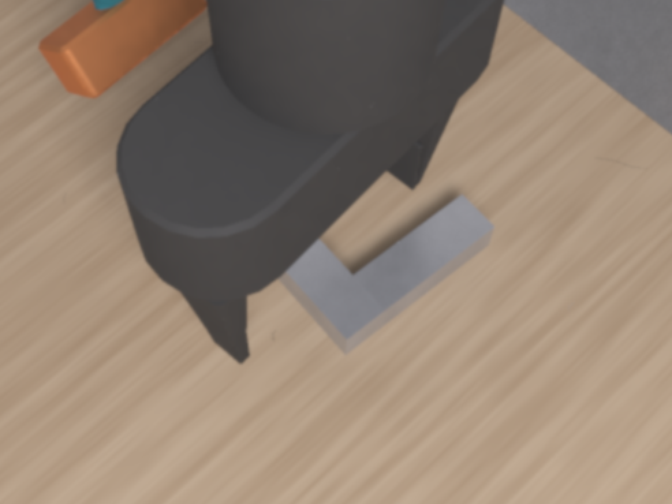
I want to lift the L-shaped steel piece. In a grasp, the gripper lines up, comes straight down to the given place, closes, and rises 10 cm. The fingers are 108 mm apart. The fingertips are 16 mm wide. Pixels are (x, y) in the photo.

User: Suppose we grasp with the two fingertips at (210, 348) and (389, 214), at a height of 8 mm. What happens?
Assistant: It's held firmly, and lifts cleanly.
